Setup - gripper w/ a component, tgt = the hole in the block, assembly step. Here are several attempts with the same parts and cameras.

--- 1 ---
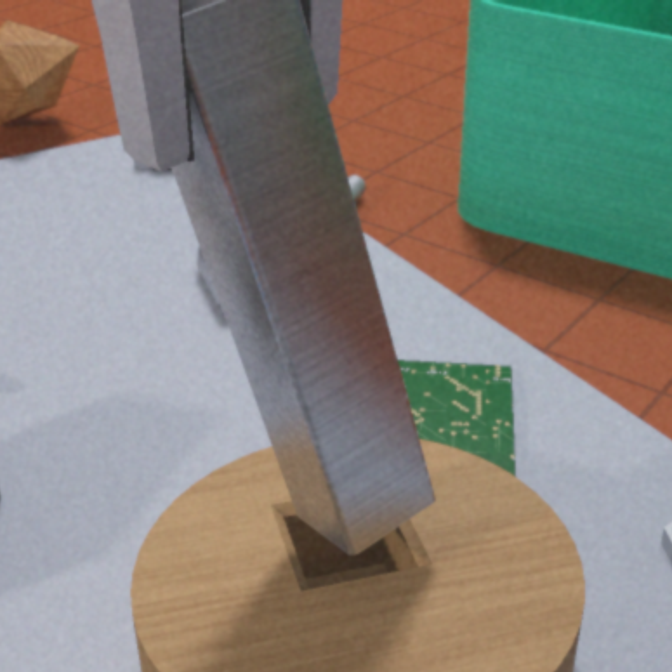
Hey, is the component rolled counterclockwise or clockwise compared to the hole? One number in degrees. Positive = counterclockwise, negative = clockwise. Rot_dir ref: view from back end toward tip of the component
19.3
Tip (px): [365, 506]

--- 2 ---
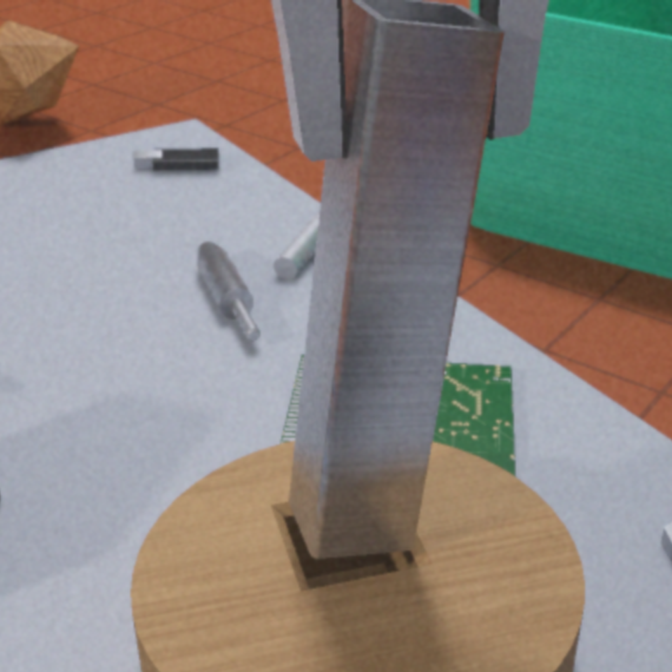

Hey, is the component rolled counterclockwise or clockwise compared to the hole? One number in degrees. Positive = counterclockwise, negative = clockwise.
0.0
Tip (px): [350, 523]
